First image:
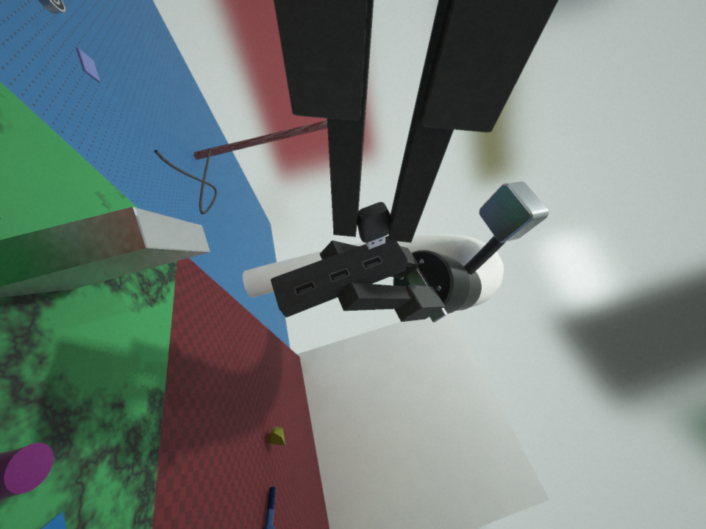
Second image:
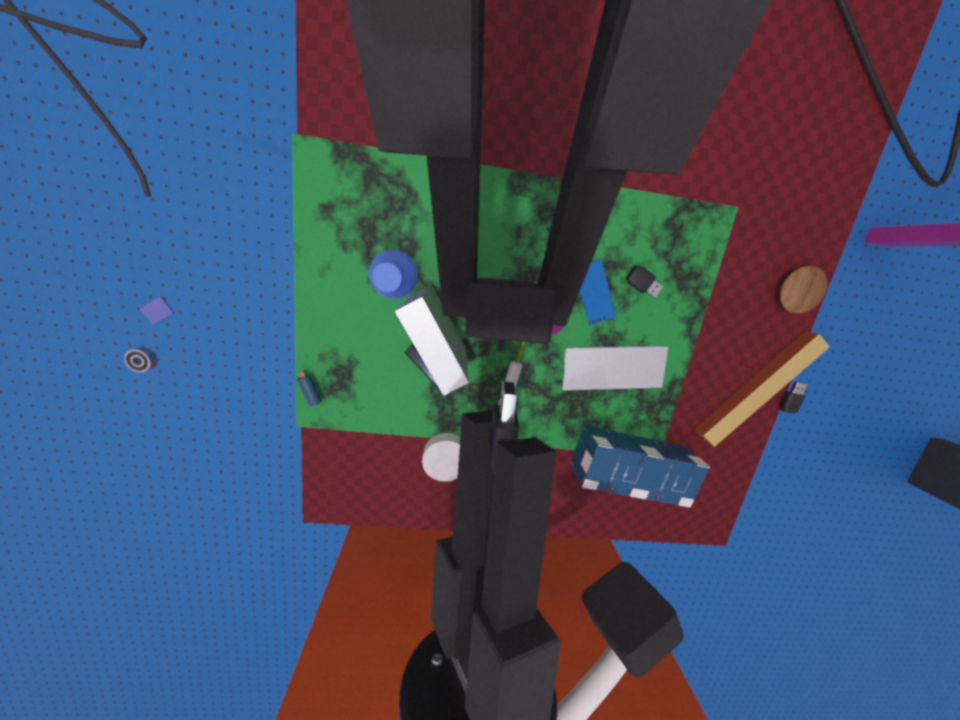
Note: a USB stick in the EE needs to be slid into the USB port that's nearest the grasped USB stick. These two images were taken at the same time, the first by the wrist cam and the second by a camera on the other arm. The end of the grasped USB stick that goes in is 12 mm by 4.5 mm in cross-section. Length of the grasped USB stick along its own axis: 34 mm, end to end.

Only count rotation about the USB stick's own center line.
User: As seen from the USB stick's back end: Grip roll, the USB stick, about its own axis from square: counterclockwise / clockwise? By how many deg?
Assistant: counterclockwise, 26.4 degrees
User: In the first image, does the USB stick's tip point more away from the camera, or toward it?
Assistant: away
